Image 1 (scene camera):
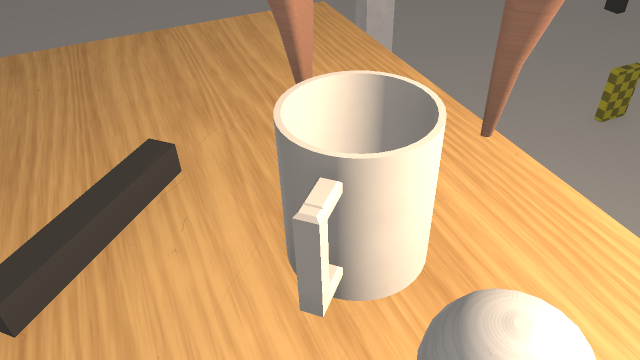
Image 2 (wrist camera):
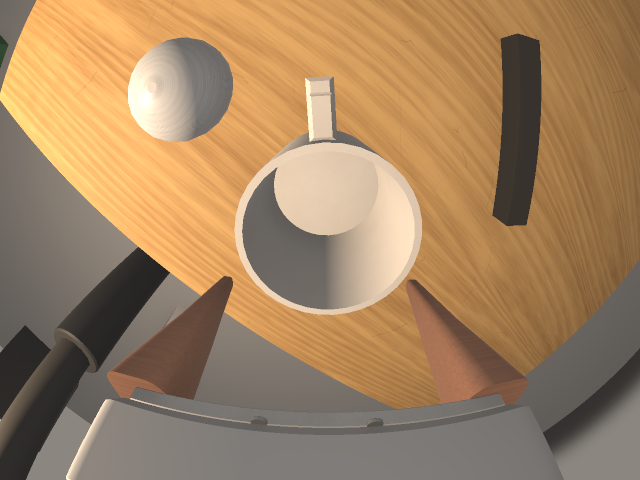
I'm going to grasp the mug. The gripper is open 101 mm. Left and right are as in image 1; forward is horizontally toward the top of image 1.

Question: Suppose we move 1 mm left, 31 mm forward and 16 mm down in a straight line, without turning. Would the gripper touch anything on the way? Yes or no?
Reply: No
